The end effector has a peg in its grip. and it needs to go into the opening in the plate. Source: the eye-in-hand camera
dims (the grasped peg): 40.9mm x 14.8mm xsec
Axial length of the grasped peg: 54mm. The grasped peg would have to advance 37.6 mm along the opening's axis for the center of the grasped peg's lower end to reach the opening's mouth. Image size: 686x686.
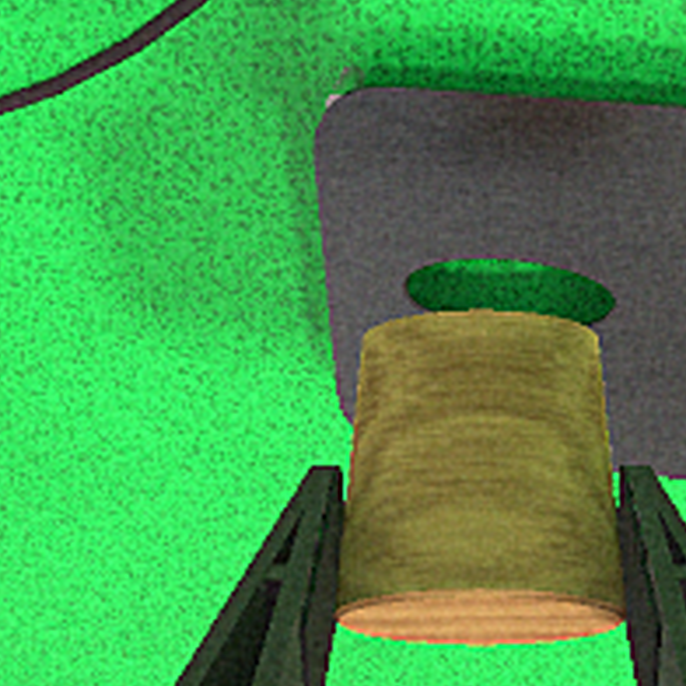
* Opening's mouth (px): (508, 297)
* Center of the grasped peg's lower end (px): (480, 337)
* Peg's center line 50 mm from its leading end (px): (480, 593)
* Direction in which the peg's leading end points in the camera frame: [0.00, -0.71, 0.70]
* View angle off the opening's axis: 37 degrees
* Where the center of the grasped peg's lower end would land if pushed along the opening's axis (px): (505, 220)
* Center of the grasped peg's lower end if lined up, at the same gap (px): (485, 418)
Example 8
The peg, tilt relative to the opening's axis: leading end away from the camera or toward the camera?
Toward
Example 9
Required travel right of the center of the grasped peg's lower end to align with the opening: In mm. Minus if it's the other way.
4
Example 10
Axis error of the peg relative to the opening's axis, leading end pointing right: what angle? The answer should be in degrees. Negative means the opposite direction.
-9
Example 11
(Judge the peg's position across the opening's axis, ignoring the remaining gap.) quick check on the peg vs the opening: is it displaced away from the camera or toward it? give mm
toward the camera, 19 mm
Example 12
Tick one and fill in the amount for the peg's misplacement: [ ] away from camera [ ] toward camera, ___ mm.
Toward camera, 19 mm
